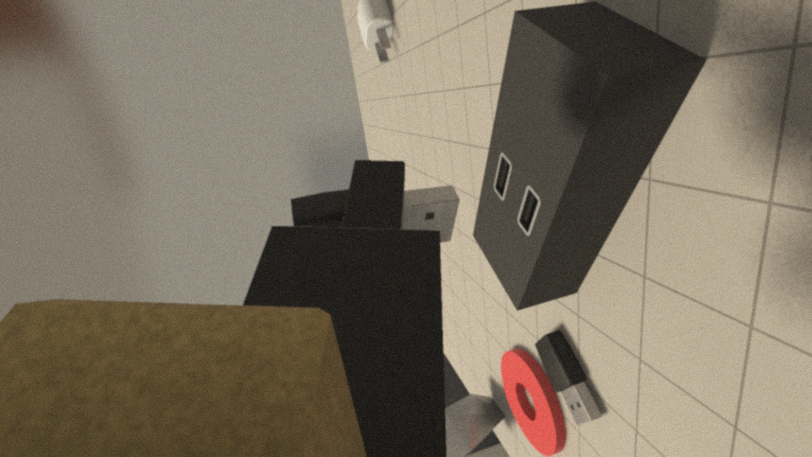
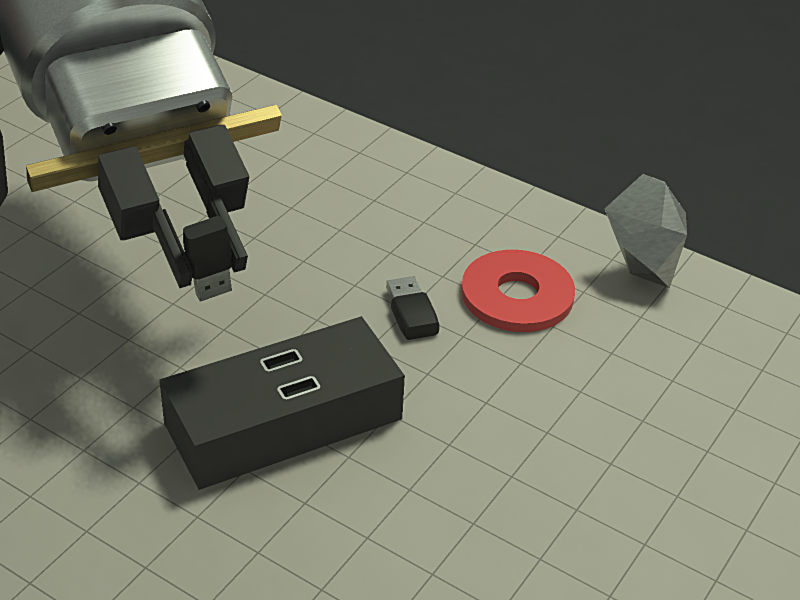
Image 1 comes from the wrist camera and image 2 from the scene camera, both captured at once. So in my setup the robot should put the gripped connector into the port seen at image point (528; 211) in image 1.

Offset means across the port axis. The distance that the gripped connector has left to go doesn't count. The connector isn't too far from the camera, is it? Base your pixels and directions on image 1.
No, it isn't.
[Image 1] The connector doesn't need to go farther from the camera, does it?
Yes, it does.
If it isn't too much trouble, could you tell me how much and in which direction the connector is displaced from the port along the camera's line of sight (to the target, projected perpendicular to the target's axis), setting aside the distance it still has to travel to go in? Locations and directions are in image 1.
23 mm toward the camera
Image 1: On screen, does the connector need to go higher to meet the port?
No
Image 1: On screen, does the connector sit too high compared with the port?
Yes
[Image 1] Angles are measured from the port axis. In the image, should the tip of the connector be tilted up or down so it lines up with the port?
up
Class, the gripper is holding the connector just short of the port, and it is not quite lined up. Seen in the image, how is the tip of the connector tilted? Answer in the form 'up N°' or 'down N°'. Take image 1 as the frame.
down 5°
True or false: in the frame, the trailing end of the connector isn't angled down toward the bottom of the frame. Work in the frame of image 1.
True
